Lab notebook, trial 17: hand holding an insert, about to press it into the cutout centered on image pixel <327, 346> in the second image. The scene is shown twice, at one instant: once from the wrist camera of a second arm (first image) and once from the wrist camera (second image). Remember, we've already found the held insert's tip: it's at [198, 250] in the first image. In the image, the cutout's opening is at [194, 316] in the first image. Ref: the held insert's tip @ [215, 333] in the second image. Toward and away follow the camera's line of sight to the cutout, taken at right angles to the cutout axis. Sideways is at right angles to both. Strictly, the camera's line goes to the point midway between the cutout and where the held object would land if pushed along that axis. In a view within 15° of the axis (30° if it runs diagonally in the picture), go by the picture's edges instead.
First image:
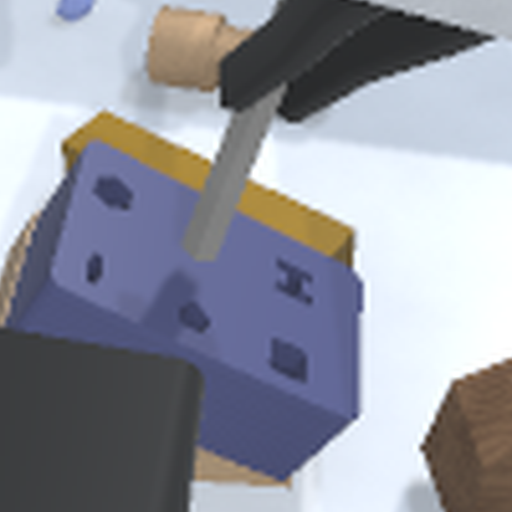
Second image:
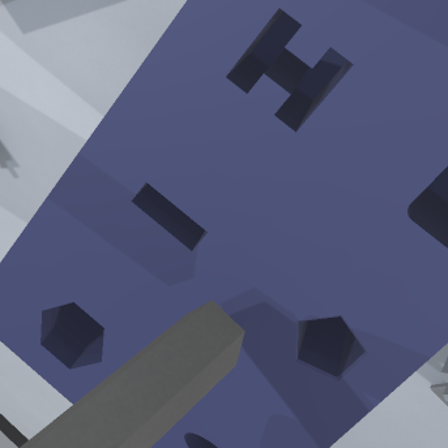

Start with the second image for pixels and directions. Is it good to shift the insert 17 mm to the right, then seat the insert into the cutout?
Not yet. Tilt the insert's back end 17° to the right and 6° nearer to the camera, pivoting on its tip. Turn it 23° clockwise, as seen from its back end. Then make that move, and slide it straight in.
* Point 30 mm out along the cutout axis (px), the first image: [249, 253]
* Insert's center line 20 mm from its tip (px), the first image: [221, 192]
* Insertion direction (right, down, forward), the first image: [-0.54, 0.64, 0.54]
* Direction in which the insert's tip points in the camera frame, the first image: [-0.36, 0.84, 0.40]
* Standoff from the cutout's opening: 9 mm
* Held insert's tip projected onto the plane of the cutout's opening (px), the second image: [229, 304]
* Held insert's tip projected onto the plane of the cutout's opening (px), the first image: [183, 269]
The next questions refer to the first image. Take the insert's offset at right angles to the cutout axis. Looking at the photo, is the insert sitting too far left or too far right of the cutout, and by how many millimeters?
Too far left, 11 mm
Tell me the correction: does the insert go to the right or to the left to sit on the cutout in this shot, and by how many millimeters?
To the right, 11 millimeters
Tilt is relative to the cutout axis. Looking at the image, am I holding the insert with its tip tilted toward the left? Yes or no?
No
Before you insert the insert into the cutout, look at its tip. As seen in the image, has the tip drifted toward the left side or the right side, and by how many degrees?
The right side, 16 degrees
